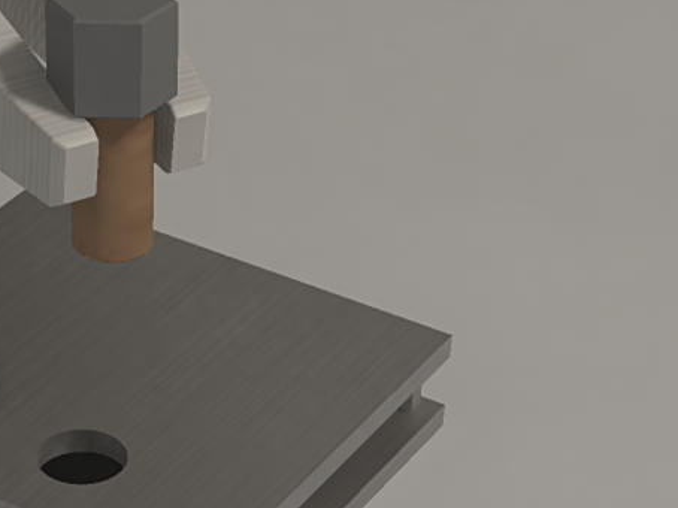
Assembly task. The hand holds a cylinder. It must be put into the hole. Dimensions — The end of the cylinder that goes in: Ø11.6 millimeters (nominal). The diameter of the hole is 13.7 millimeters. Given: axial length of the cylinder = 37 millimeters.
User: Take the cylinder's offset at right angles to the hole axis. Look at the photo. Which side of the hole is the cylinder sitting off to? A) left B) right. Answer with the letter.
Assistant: B
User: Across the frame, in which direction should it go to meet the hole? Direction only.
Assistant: left
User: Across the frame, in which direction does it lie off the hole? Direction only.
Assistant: right
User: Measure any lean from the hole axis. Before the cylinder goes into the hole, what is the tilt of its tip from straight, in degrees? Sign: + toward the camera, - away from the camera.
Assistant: +4°
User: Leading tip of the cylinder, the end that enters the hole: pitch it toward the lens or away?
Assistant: Away
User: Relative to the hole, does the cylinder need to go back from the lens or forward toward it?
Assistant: Forward toward the lens, 7.1 mm.
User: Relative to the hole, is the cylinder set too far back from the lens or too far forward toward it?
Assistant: Too far back from the lens, 7.1 mm.
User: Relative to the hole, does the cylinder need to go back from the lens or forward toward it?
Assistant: Forward toward the lens, 7.1 mm.
